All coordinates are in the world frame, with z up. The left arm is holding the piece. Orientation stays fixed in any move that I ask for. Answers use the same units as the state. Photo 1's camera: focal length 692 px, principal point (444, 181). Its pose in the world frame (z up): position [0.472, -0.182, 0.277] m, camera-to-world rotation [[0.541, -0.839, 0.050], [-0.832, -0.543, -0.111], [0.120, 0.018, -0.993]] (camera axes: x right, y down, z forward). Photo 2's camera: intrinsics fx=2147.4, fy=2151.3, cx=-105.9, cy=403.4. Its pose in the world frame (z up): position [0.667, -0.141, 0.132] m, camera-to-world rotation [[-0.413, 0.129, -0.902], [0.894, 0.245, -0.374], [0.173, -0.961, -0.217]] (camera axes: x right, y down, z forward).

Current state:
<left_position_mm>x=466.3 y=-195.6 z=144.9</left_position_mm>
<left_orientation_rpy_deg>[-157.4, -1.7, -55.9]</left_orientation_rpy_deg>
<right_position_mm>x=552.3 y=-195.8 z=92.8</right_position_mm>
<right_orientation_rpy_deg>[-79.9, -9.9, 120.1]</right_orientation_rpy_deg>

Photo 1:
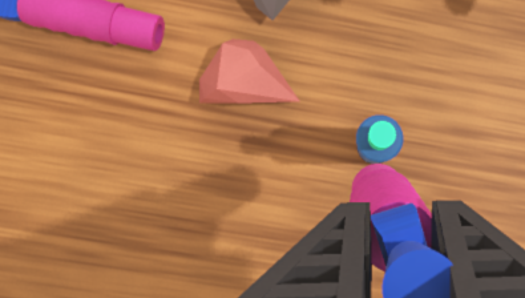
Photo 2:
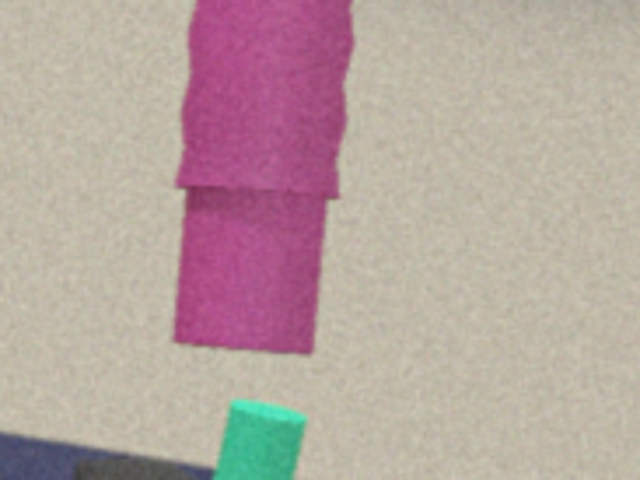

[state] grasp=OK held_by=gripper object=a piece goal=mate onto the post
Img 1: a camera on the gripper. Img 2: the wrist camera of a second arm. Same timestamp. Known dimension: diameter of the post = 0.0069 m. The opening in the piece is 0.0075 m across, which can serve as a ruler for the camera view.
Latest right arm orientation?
[-79.9, -9.9, 120.1]

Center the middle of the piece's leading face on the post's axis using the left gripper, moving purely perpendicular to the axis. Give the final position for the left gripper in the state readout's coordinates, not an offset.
x=478.9 y=-189.1 z=144.9

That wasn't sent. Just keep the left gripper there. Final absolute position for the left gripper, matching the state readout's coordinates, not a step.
x=466.3 y=-195.6 z=144.9
